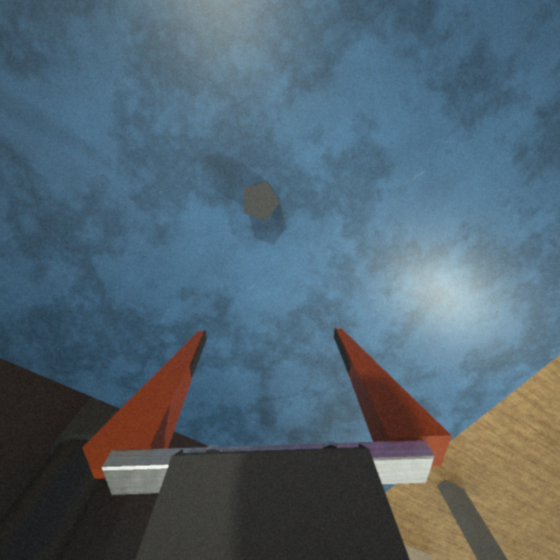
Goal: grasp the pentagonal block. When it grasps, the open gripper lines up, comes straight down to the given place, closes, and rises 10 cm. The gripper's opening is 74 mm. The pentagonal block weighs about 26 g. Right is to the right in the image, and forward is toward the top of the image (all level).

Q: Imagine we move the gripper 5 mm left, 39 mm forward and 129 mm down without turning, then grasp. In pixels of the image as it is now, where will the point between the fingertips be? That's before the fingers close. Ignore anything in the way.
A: (264, 226)

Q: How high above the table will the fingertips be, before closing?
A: 23 mm

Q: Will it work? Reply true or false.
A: false
